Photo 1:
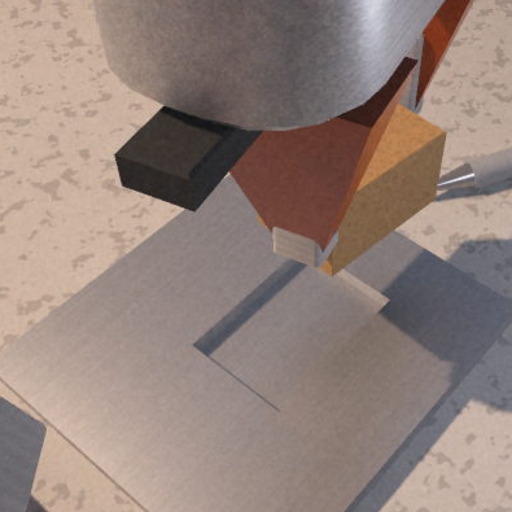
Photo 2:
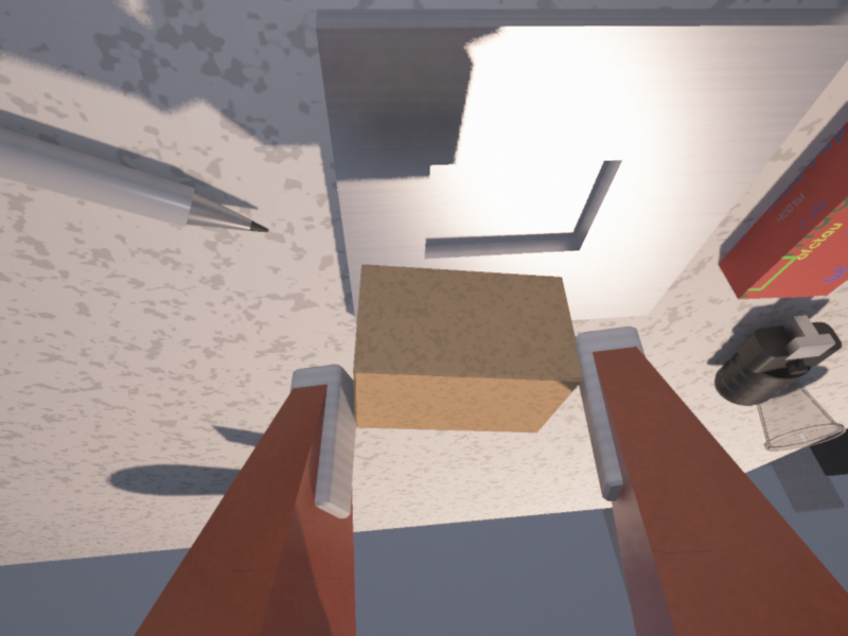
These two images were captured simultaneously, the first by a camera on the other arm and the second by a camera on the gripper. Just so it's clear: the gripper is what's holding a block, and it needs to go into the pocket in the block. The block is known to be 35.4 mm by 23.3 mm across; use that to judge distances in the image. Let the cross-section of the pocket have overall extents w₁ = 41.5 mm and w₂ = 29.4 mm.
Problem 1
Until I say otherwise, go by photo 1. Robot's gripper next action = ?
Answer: Tilt the block's back end 4 deg left and 4 deg closer to the camera, pivoting on its leading end. Roll it 4 deg counterclockwise, as seen from its back end. Move the block 15.6 mm left and 11.0 mm closer to the camera. Then push it straight in.
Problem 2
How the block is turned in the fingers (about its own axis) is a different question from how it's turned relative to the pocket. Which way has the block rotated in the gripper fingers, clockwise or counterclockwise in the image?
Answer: Clockwise
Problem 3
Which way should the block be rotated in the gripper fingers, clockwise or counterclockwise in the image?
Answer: Counterclockwise
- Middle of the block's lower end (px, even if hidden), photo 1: [349, 211]
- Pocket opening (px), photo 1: [293, 321]
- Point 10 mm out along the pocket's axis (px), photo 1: [290, 298]
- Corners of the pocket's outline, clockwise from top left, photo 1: [191, 345], [305, 244], [390, 299], [279, 412]
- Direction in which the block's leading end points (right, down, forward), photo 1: [-0.08, 0.65, 0.76]
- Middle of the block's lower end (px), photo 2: [453, 306]
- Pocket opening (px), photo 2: [514, 213]
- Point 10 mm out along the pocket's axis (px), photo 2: [523, 245]
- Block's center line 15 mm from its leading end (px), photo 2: [457, 376]
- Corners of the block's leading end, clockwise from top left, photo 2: [364, 264], [558, 276], [523, 340], [363, 333]
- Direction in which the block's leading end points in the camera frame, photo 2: [-0.01, -0.83, 0.55]
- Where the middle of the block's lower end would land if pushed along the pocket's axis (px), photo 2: [436, 206]
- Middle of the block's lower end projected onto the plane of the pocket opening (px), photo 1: [351, 282]
